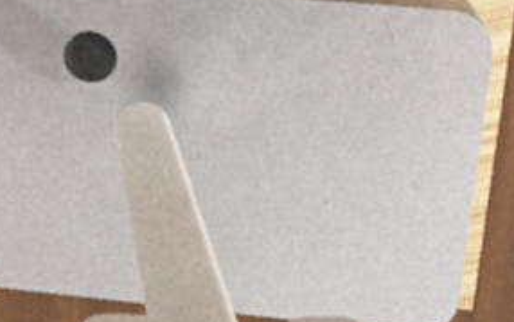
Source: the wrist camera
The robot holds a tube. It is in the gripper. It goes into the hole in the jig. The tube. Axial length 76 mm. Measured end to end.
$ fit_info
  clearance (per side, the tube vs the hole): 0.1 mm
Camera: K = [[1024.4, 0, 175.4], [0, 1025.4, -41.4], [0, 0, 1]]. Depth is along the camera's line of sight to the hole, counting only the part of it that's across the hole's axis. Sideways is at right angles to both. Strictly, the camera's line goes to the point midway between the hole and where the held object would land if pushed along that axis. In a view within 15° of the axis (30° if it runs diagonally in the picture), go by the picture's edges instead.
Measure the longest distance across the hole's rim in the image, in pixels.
55 px
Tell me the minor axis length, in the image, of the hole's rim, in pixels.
51 px
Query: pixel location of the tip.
(142, 129)
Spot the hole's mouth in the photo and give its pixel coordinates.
(90, 57)
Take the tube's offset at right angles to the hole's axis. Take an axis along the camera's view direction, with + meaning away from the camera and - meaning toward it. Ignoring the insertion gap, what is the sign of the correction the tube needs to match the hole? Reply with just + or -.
-
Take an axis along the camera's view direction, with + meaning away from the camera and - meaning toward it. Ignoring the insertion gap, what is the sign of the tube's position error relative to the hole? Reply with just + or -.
+
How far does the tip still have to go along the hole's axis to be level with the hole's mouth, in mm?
8 mm
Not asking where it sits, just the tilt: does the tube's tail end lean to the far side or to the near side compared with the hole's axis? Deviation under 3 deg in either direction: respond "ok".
near side
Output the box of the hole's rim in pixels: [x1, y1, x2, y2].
[63, 30, 117, 82]
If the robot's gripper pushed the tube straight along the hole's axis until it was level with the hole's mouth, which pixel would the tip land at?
(149, 107)
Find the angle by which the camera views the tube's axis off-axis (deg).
21 deg
